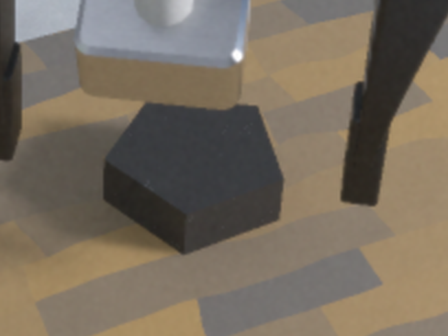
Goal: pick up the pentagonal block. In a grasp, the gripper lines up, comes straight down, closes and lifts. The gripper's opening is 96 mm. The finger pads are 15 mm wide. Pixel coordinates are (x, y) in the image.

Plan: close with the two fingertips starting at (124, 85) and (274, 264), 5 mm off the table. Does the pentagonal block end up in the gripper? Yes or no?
Yes
